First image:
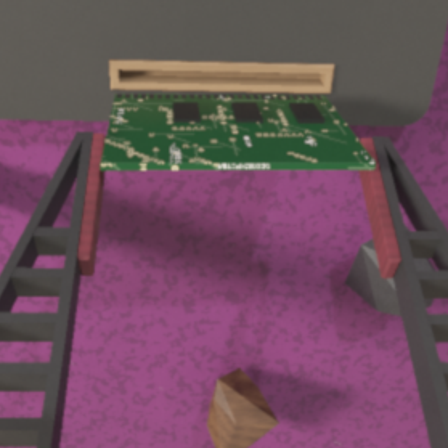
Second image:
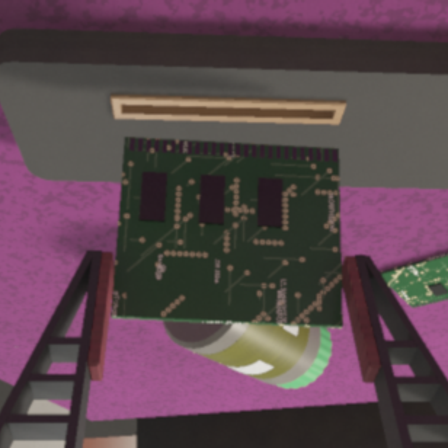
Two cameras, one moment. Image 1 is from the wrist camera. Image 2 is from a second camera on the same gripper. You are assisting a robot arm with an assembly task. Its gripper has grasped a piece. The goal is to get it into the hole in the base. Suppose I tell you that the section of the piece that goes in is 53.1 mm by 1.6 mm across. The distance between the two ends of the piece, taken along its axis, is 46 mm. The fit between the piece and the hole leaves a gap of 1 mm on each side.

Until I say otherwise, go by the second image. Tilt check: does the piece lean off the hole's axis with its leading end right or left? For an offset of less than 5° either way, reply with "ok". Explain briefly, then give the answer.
Leading end at (232, 143)
30 mm back along its center line: (229, 255)
If it were straight, that would be at (234, 251)
The difference has a component of 5.4 px left
At about 4.27 px/mm, that's 5.4 / 4.27 = 1.3 mm
Its tail end leans asin(1.3 / 30) = 2° that way, so its leading end points right
So: ok
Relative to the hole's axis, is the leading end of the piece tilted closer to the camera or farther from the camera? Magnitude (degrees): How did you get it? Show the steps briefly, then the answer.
If it were straight, the piece would be seen about 52° from end-on
It's seen about 57° from end-on
Its tail end leans 57 - 52 = 5° farther from the camera, so its leading end points closer to the camera
So: Closer, 5°
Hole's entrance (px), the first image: (222, 77)
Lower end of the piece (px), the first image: (221, 97)
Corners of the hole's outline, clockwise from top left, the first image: (117, 69), (325, 73), (324, 86), (118, 82)
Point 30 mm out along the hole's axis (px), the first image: (227, 122)
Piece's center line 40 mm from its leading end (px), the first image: (236, 154)
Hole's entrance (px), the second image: (228, 112)
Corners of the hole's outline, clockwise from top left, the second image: (119, 104), (336, 110), (333, 119), (121, 113)
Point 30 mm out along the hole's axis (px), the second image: (230, 214)
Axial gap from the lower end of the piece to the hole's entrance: 10.8 mm
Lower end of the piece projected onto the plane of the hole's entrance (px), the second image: (231, 108)
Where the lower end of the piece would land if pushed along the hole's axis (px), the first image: (219, 82)
